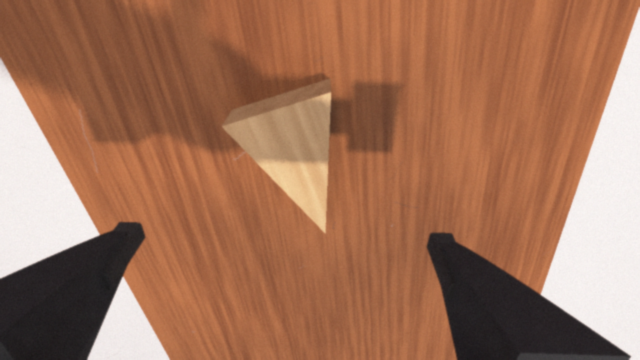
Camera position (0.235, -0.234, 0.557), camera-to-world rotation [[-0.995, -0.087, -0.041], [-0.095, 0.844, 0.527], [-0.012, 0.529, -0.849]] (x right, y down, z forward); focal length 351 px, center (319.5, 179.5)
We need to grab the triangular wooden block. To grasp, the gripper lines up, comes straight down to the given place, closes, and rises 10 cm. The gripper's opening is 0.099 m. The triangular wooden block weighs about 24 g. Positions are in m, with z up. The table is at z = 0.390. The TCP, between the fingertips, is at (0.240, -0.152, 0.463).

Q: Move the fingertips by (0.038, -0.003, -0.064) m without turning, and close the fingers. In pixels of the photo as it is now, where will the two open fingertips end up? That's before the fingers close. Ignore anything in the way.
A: (121, 135) and (321, 142)

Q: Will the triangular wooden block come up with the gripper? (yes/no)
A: no

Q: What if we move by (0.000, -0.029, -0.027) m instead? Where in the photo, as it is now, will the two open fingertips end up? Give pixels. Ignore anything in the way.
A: (162, 123) and (429, 132)

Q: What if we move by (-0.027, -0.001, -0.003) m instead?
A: (224, 229) and (500, 239)

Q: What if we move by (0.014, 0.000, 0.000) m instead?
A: (102, 226) and (387, 236)
